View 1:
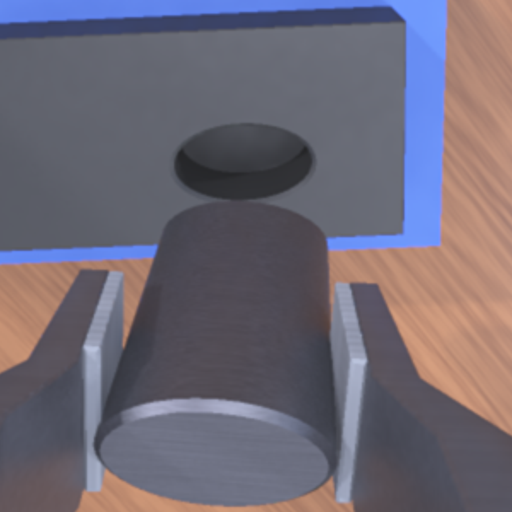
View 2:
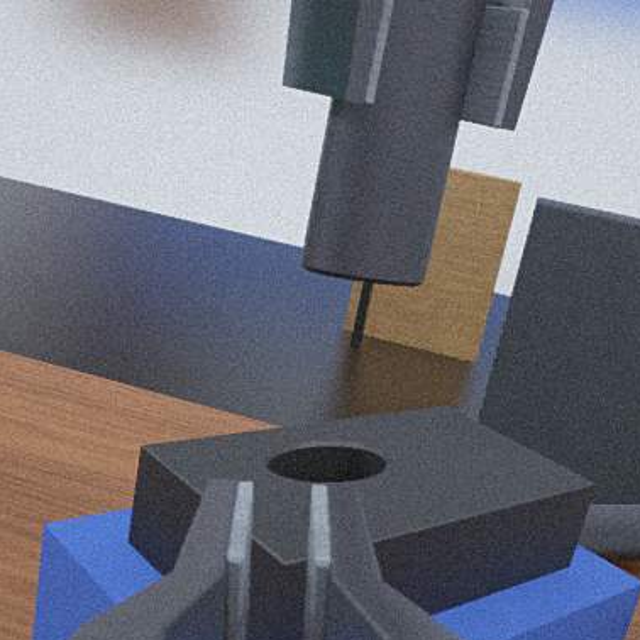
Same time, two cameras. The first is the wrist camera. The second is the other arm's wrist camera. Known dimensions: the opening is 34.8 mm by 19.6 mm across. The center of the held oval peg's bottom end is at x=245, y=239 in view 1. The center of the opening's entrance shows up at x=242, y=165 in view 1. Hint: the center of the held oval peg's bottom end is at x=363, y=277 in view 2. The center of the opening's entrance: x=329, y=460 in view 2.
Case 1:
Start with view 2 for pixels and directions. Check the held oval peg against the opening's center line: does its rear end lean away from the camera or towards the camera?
away
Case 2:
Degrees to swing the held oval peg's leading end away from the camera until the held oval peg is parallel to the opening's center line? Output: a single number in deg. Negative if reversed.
5
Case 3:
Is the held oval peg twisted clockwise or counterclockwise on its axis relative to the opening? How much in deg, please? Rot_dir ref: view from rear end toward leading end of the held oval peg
clockwise, 6 degrees
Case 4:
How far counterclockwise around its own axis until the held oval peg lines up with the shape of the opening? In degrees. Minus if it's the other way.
6
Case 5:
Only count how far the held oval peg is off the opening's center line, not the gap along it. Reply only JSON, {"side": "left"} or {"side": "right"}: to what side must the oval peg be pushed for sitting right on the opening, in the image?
{"side": "right"}
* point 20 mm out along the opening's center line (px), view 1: x=242, y=192
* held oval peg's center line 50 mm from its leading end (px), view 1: x=223, y=390
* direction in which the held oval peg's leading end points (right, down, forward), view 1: [0.05, -0.40, 0.91]
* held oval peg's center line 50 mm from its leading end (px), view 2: x=410, y=46
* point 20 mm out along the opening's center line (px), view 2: x=346, y=384
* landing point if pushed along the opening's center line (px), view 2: x=324, y=459
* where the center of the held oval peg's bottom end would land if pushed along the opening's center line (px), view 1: x=246, y=168
